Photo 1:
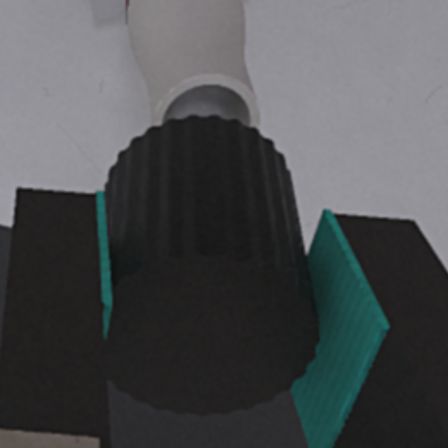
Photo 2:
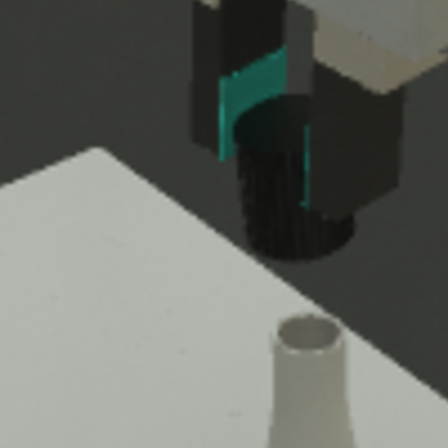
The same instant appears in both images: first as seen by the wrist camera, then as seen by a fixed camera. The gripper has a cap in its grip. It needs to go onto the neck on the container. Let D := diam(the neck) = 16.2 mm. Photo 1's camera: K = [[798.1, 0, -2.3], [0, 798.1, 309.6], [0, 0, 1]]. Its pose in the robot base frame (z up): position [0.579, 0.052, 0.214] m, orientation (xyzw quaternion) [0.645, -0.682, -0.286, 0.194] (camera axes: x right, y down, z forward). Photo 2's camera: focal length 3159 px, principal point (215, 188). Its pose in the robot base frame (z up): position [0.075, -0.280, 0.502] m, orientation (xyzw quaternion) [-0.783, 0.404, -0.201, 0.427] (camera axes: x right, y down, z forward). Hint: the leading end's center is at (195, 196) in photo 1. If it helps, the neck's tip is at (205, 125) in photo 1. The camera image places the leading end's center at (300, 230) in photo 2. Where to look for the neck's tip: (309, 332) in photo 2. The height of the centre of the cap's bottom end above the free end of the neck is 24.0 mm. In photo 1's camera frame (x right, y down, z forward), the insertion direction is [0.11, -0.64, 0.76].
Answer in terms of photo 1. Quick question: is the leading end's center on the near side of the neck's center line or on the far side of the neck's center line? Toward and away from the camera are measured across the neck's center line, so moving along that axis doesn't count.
Near side
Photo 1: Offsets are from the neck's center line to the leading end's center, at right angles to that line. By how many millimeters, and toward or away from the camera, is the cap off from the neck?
3.0 mm toward the camera.
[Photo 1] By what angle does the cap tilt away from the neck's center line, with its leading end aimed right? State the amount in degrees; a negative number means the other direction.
+4
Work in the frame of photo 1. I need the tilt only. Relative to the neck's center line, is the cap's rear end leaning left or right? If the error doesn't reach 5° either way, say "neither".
neither
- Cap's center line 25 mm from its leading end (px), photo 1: (199, 330)
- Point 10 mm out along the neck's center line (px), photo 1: (211, 157)
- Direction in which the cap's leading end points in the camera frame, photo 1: [0.16, -0.67, 0.72]
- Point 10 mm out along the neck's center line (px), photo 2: (308, 294)
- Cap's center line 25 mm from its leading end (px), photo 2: (289, 131)
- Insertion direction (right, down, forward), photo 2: [0.03, 0.83, 0.55]
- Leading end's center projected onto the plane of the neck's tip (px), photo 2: (301, 321)
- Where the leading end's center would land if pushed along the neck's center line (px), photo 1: (182, 112)
